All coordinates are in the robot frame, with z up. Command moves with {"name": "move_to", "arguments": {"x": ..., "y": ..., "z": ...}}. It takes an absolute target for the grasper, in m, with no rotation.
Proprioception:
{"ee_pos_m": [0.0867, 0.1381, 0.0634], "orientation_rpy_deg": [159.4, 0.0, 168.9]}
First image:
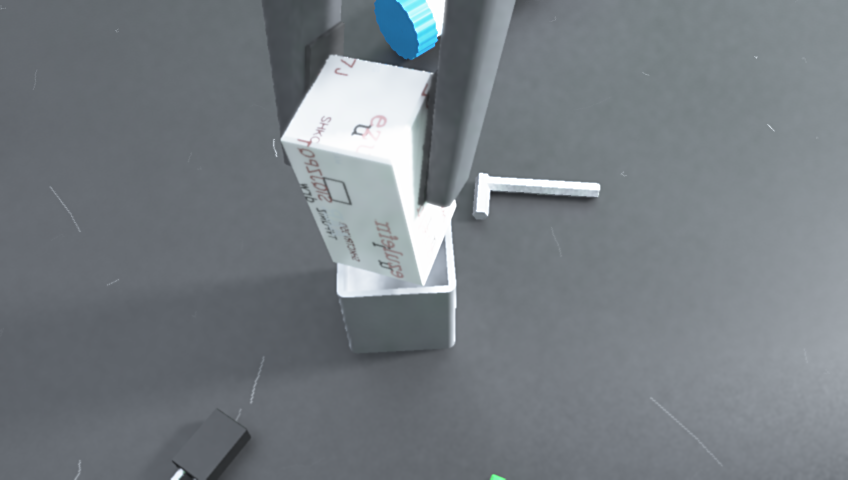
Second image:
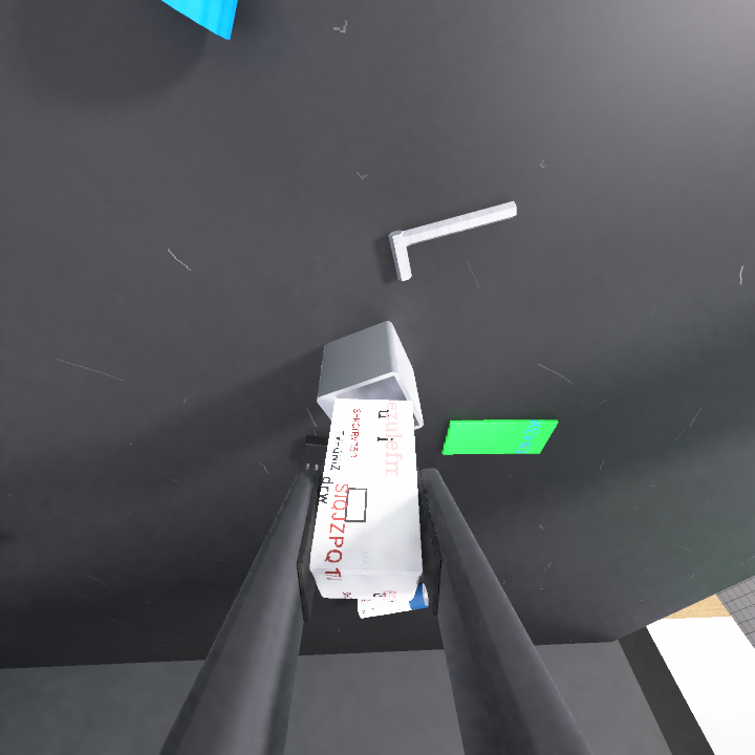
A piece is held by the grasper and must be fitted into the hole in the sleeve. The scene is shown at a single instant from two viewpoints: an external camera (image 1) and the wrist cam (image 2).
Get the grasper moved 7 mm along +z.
{"name": "move_to", "arguments": {"x": 0.0867, "y": 0.1381, "z": 0.0704}}
